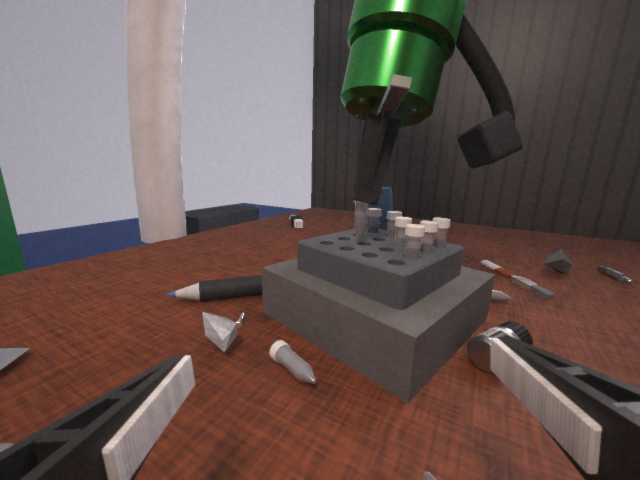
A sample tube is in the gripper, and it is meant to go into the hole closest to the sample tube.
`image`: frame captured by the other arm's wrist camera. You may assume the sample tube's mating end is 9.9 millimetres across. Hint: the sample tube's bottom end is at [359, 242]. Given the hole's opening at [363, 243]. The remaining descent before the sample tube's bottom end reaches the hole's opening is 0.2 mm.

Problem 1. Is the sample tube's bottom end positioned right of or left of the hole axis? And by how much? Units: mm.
Left, 3 mm

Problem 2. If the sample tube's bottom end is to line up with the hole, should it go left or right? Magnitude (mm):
Right, 3 mm

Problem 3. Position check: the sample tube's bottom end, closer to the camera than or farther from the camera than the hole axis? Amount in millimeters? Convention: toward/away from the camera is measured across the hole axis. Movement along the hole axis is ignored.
Can't tell exactly from this view: probably between 7 mm closer and 6 mm farther. A closer look or another angle would help.

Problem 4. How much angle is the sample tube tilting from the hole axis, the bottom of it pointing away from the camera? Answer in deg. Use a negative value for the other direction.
0

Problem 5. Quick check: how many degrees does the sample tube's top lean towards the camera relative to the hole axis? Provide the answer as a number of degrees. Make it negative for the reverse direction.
0

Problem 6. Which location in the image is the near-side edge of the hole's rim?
[363, 245]

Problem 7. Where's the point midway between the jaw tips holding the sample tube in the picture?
[363, 202]

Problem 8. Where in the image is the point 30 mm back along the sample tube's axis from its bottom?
[361, 203]

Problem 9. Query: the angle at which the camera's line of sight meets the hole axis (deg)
75°

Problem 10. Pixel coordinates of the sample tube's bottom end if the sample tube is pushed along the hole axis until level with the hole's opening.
[359, 242]
